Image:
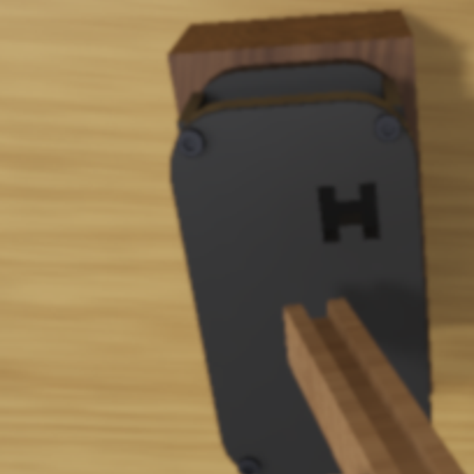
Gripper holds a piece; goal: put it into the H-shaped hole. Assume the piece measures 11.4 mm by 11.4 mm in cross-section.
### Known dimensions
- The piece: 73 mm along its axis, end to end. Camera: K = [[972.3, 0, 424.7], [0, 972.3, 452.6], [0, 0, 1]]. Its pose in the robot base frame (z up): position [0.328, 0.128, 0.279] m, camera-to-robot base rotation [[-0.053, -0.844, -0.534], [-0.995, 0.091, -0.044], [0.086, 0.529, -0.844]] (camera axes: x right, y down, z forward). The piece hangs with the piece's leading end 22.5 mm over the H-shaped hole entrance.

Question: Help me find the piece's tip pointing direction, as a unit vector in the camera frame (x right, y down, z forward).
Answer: [-0.32, -0.49, 0.81]
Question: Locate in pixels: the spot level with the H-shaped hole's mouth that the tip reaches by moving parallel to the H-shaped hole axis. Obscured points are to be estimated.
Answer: (316, 284)
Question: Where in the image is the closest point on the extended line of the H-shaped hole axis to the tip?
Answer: (351, 252)
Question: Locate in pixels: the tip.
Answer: (315, 329)
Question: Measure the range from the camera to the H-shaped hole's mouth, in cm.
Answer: 20.2 cm
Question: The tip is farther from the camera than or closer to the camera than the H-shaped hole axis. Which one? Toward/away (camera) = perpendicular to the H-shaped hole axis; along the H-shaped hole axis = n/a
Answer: farther
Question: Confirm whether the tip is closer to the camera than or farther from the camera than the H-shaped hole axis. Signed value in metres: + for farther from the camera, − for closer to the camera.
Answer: 0.0152
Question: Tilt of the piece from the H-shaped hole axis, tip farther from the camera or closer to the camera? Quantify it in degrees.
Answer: farther, 1.5 degrees
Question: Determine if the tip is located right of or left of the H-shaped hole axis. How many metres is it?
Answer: left, 0.0069 m
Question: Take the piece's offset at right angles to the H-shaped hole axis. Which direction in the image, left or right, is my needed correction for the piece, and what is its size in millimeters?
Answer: Right, 6.9 mm
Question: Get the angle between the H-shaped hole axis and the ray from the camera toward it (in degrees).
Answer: 18.2 degrees
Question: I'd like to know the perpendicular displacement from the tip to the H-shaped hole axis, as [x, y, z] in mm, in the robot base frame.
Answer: [14.5, -8.2, 0.0]
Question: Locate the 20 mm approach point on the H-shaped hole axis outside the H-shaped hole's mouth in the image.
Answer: (351, 248)
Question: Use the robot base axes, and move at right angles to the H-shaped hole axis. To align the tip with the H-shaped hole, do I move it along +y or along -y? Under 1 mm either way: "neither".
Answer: -y
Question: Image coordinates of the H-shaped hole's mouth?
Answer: (349, 213)
